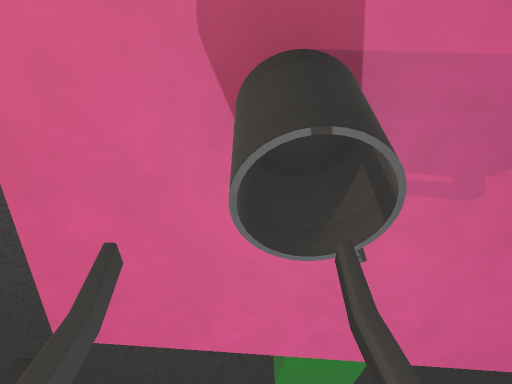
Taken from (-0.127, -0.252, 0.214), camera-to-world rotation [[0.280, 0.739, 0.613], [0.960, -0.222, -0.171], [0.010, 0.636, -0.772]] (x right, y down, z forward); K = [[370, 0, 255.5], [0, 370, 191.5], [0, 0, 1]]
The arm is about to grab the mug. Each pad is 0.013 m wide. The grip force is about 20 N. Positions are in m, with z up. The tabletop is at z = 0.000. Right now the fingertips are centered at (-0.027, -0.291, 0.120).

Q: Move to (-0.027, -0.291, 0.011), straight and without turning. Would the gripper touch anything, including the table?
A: No

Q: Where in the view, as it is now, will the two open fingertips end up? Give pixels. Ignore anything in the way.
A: (169, 116) and (304, 115)

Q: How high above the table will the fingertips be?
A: 0.011 m

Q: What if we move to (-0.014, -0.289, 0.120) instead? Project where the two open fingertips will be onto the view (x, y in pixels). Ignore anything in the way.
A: (141, 272) and (347, 270)
